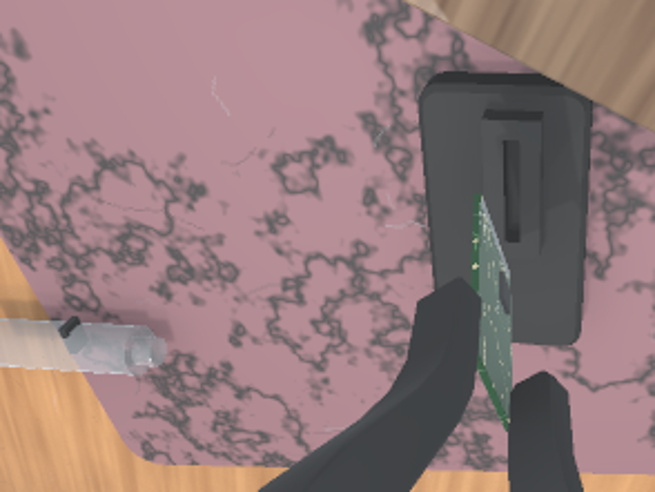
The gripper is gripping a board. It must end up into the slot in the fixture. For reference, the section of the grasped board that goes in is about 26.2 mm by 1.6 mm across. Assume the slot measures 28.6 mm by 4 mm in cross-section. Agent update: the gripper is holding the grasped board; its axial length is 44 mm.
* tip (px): (493,235)
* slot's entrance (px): (512,193)
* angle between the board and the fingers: 10°
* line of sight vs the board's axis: 42°
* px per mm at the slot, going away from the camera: 3.5
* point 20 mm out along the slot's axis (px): (500,236)
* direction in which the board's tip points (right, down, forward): [0.00, -0.66, 0.75]
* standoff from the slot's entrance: 14.4 mm
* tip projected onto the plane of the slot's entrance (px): (502,204)
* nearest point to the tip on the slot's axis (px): (503,223)
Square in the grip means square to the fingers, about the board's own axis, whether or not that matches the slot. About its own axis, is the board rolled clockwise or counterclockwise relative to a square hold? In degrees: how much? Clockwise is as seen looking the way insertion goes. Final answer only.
clockwise, 22°
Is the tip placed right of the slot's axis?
no
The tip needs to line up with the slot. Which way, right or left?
right
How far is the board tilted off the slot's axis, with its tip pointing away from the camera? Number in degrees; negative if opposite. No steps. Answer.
-7
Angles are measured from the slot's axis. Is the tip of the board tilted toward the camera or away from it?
toward
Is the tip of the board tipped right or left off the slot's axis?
left
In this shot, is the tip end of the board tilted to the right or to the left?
It's tilted to the left.
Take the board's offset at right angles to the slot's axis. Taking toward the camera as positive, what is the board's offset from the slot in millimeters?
-3.9 mm
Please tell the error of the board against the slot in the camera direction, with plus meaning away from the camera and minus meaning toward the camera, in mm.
+3.9 mm
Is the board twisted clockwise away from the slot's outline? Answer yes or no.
No
